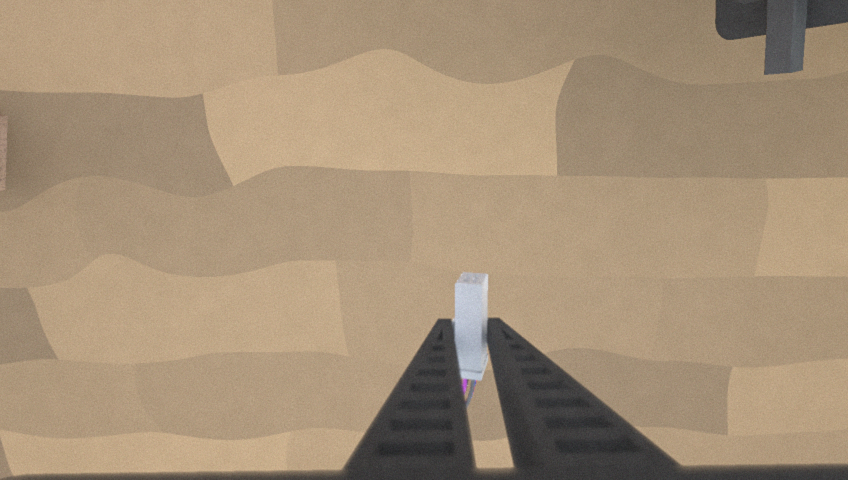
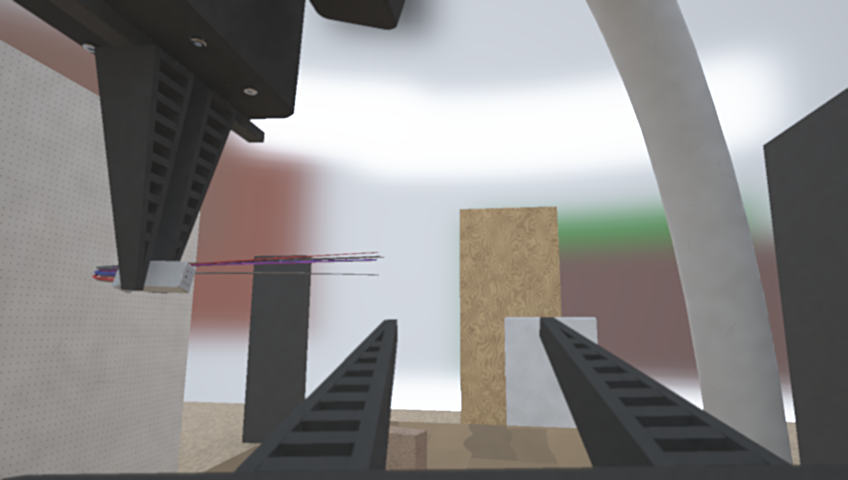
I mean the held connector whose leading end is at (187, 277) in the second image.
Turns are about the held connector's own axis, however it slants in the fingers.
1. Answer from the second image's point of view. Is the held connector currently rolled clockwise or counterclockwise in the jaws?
Clockwise
